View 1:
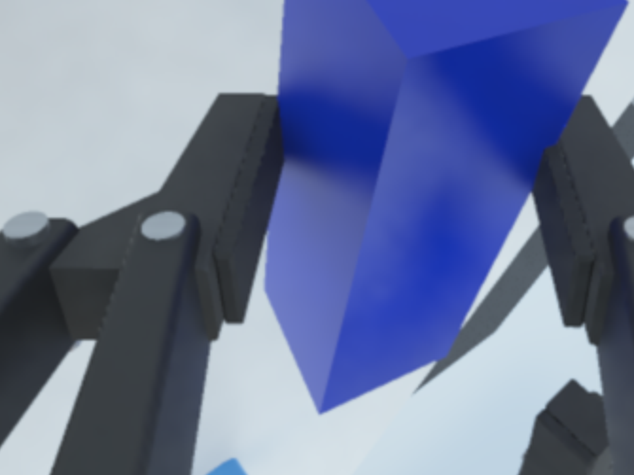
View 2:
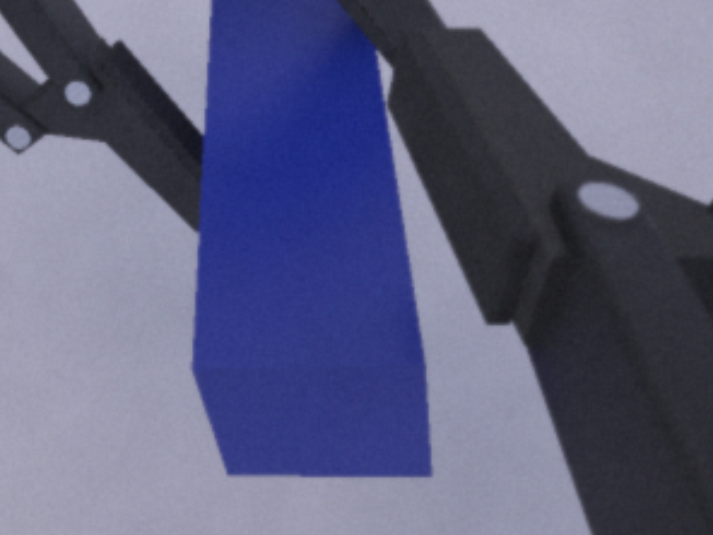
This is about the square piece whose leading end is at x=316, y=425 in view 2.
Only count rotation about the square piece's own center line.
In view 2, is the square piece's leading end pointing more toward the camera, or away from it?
toward
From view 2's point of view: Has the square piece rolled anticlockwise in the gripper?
no
